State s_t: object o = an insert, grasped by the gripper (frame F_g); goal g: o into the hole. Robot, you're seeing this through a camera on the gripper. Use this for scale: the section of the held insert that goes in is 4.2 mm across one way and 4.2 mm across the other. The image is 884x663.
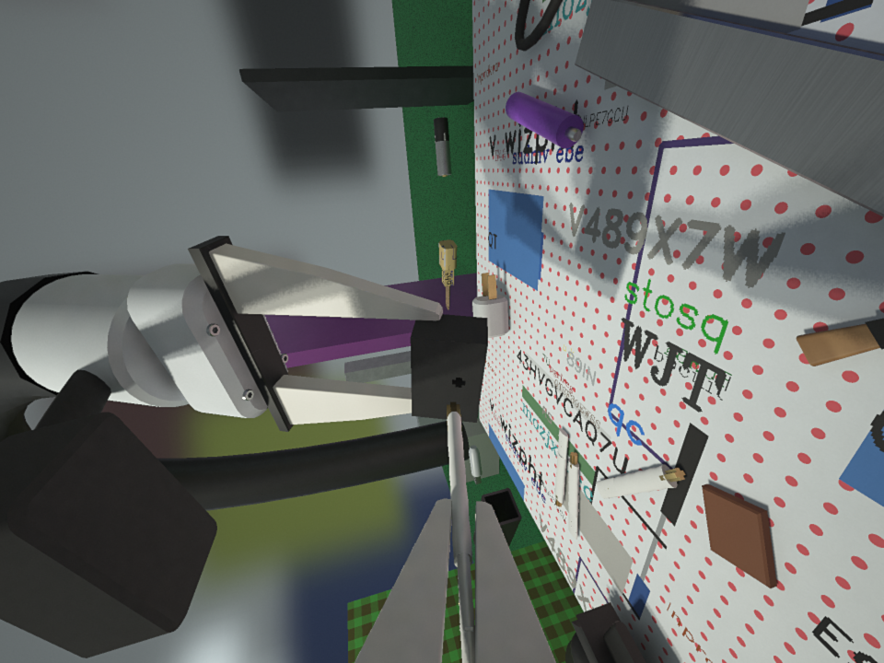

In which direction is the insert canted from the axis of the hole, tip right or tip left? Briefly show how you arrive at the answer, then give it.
Tip at [453, 406]
50 mm back along its center line: [465, 599]
If it were straight, that would be at [434, 595]
The difference has a component of 31.6 px right
At about 5.14 px/mm, that's 31.6 / 5.14 = 6.1 mm
Its back end leans asin(6.1 / 50) = 7° that way, so its tip points left
Final answer: Left
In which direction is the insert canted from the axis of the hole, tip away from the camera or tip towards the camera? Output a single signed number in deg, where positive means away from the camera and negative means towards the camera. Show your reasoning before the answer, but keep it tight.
If it were straight, the insert would be seen about 47° from end-on
It's seen about 48° from end-on
Its back end leans 48 - 47 = 1° away from the camera, so its tip points towards the camera
Final answer: -1
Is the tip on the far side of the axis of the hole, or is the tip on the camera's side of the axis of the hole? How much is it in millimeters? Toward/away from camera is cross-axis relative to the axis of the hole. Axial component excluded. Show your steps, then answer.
Tip at [453, 406], hole at [458, 382]
Gap along the axis ≈ 13.2 mm
Pushed straight in, it lands at [455, 378]
Its miss has a component of 3.9 px towards the camera
Scale that way ≈ 2.13 px/mm
Offset = 3.9 / 2.13 = 1.8 mm
Final answer: Camera's side, 1.8 mm
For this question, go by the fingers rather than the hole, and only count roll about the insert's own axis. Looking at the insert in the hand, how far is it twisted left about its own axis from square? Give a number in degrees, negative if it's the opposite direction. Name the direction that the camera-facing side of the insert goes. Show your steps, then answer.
Across its tip, its midline runs from [446, 406] to [459, 406]
Square in the fingers, that would run from [446, 406] to [459, 406]
So it's rolled about 0°
Final answer: 0
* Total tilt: 7°
